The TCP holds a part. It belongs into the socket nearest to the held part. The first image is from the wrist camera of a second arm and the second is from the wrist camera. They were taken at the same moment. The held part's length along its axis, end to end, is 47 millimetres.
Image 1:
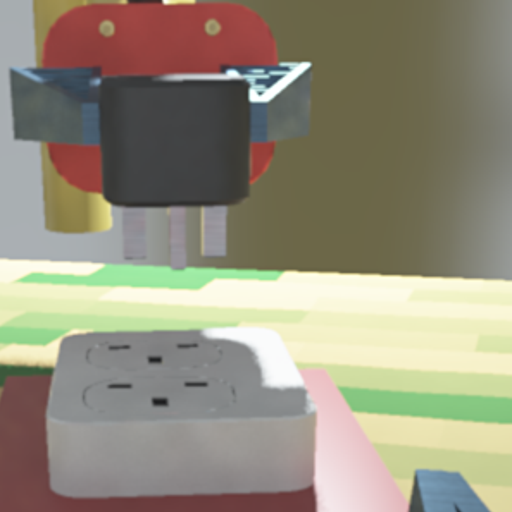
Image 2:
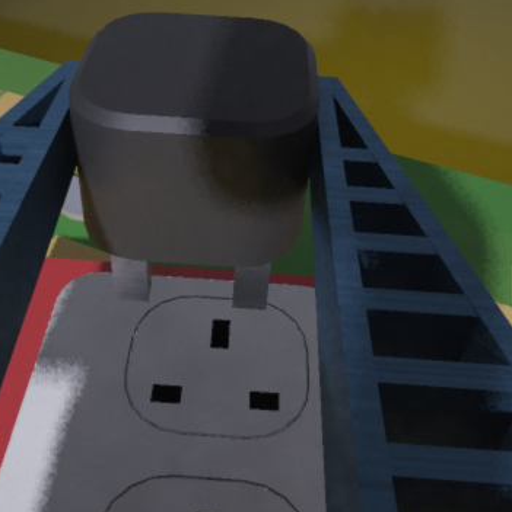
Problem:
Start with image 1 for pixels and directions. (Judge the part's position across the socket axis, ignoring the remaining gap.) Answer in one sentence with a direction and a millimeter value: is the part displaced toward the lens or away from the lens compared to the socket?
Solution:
It is displaced 2.0 mm away from the lens.

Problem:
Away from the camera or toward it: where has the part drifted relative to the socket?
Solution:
Away from it

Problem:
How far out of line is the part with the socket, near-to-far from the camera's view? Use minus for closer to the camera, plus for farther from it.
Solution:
+2.0 mm

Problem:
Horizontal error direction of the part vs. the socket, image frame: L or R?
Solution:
R
